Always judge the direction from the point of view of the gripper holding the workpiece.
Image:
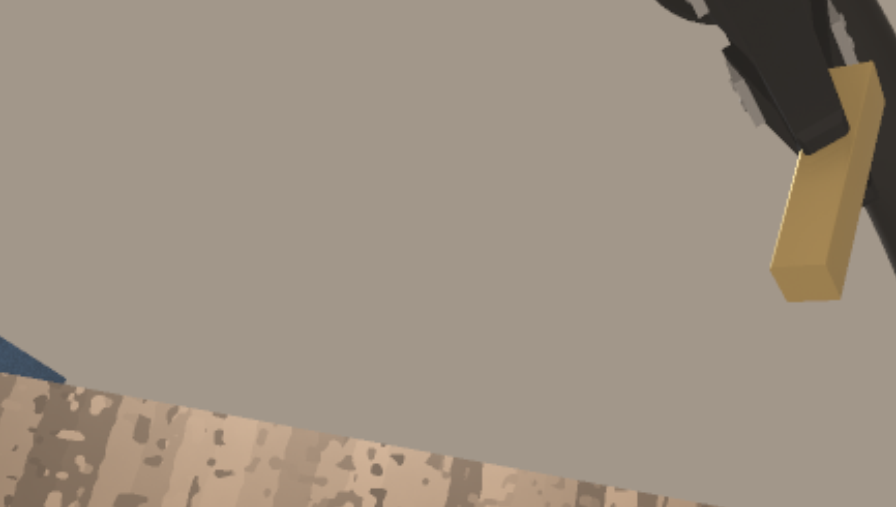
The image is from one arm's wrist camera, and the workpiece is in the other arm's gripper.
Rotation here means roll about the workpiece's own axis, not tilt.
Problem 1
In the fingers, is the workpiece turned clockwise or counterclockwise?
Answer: Counterclockwise
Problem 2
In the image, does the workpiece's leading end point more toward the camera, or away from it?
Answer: Toward
